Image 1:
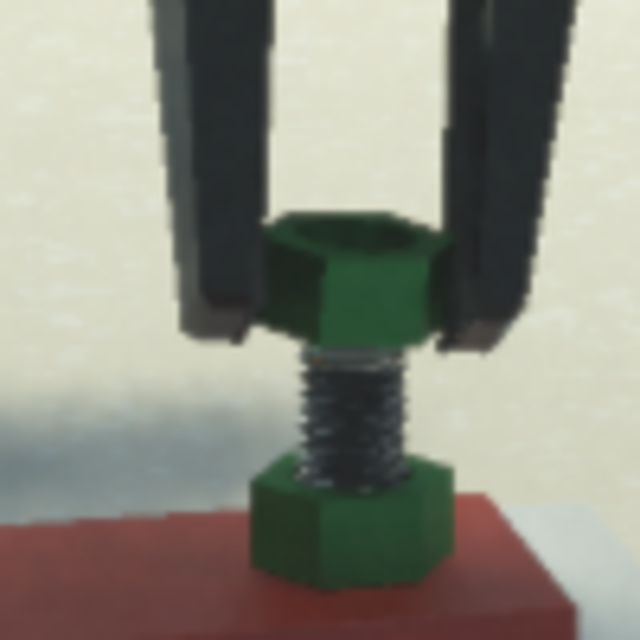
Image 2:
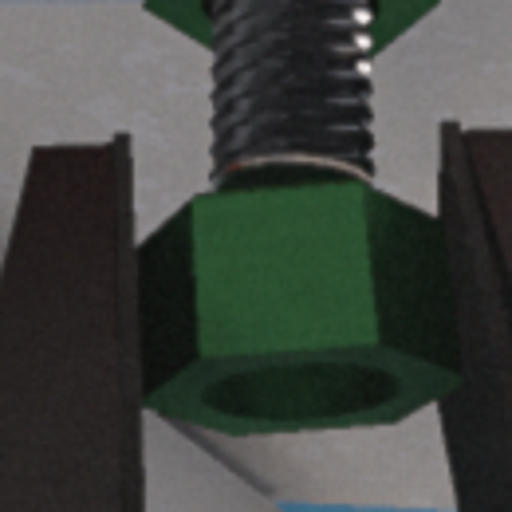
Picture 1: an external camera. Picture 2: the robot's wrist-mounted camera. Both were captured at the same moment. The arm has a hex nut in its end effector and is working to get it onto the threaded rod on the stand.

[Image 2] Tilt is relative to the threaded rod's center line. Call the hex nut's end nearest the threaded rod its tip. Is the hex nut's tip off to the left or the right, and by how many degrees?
The left, 4.2°
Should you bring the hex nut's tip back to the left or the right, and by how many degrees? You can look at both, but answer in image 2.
The right, 4.2°
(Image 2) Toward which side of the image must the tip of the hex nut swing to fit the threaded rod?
Right
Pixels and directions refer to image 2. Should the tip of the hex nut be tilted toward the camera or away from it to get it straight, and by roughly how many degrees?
Away from the camera, 1.6°
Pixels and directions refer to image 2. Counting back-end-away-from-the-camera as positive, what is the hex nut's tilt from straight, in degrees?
1.6 degrees
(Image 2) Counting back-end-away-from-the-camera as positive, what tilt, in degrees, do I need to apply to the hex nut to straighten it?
-1.6 degrees
